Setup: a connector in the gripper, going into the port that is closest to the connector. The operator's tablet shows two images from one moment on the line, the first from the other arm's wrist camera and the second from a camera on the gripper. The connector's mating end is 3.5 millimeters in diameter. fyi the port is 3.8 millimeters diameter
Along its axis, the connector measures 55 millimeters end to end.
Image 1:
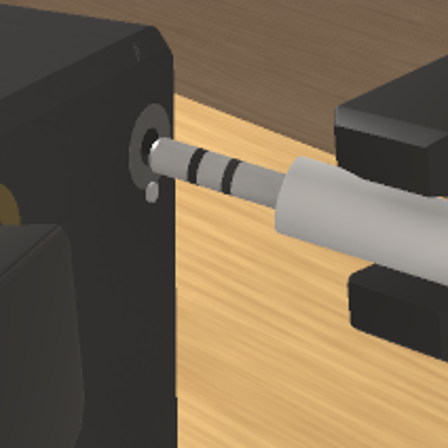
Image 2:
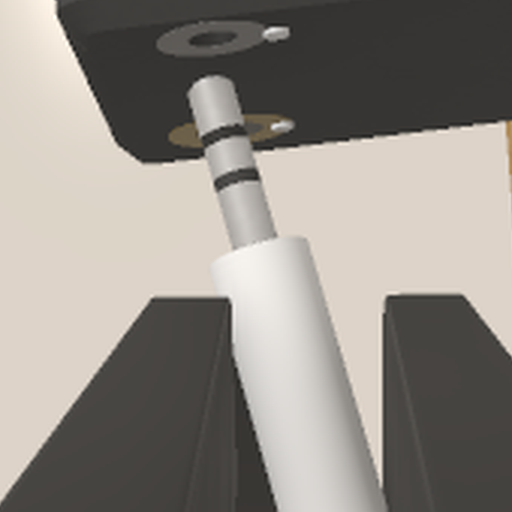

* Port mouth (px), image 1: (149, 146)
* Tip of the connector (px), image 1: (154, 153)
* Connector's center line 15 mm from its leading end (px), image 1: (299, 197)
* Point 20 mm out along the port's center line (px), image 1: (338, 177)
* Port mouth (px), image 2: (212, 38)
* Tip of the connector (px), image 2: (208, 82)
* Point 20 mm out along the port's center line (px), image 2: (244, 303)
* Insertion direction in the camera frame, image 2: [-0.12, -0.98, 0.14]
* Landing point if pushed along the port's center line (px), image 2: (204, 52)
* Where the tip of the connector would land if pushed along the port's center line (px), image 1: (132, 149)
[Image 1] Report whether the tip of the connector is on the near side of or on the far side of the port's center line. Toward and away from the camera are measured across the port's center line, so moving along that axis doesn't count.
Near side
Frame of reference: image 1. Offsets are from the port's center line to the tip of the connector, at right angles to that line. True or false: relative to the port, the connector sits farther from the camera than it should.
False
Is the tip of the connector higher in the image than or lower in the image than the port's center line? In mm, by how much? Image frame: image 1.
0.5 mm lower
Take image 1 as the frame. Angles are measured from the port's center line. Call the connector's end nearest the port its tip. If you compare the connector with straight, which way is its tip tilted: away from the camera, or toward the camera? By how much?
Toward the camera, 7 degrees
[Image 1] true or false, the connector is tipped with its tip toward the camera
true
